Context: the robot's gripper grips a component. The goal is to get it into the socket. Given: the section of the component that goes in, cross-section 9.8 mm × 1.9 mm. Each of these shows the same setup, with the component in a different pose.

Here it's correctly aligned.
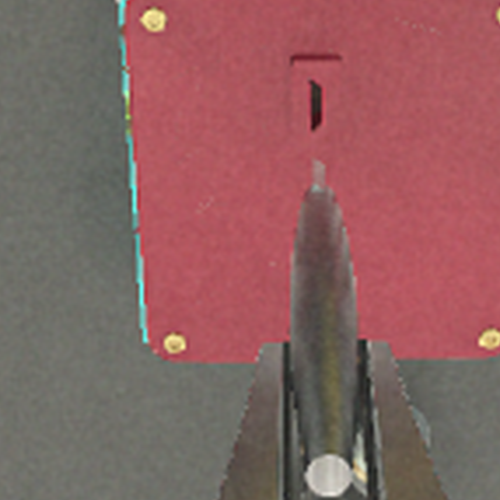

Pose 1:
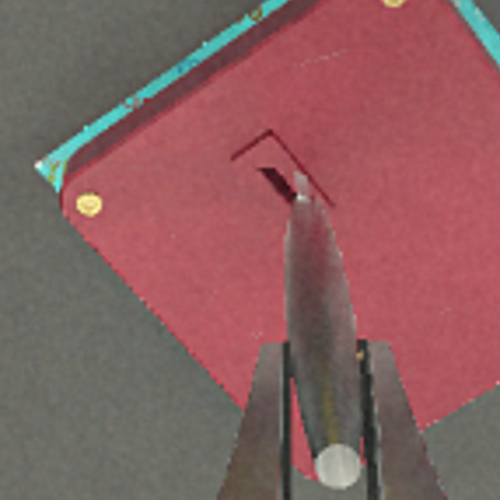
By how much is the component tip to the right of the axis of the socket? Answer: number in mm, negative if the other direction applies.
3.5
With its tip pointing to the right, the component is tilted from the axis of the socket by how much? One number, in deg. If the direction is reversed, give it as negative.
-2
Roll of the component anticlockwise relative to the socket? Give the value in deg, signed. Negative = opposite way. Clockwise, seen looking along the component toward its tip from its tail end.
-28
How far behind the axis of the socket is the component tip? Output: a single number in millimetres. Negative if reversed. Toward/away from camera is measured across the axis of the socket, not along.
-1.1
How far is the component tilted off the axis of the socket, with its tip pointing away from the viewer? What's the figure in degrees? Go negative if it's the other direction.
2
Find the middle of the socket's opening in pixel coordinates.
(282, 188)
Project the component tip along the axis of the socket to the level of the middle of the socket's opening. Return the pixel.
(303, 181)

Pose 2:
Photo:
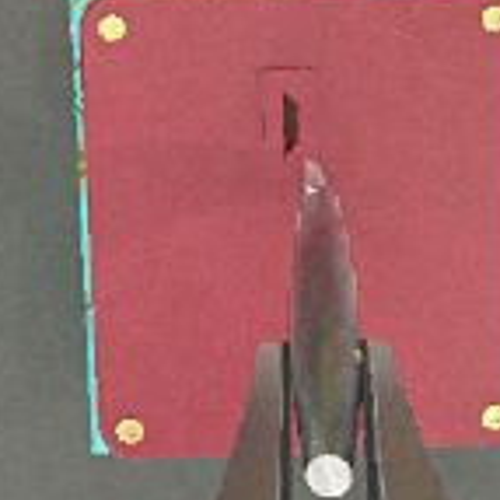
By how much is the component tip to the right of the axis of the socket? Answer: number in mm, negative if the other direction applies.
4.5
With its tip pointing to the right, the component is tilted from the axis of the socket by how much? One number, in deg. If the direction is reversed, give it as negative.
3
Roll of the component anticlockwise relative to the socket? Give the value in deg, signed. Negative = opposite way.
15
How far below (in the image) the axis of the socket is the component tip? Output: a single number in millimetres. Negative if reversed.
9.1
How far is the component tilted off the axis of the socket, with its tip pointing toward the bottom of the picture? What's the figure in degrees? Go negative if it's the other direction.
-19
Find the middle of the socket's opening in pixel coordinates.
(290, 124)
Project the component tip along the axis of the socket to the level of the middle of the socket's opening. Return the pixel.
(318, 180)

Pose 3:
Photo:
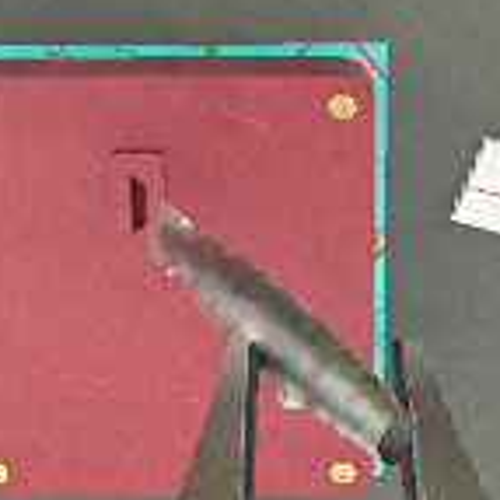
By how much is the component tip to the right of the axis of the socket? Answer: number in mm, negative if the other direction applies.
4.0
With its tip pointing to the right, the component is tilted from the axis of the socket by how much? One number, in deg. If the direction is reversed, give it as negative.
-28
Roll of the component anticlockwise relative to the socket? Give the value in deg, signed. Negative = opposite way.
-18
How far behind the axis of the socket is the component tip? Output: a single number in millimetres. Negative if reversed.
-1.5
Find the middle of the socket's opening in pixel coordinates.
(138, 205)
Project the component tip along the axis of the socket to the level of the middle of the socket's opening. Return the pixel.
(164, 204)

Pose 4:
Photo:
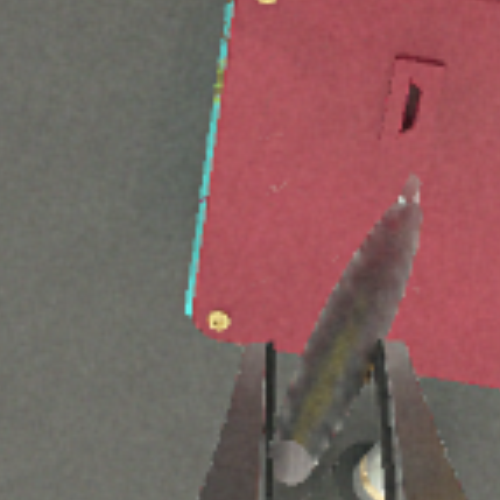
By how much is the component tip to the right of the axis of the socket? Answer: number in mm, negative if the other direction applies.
1.0
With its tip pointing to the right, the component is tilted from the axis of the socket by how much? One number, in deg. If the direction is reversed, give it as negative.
11
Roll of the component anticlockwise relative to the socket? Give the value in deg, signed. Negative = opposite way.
4
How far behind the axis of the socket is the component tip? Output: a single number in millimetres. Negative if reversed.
4.1
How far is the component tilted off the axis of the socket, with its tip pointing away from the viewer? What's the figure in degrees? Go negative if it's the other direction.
2
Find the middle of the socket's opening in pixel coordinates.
(411, 109)
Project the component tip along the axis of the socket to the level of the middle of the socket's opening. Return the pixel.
(416, 130)
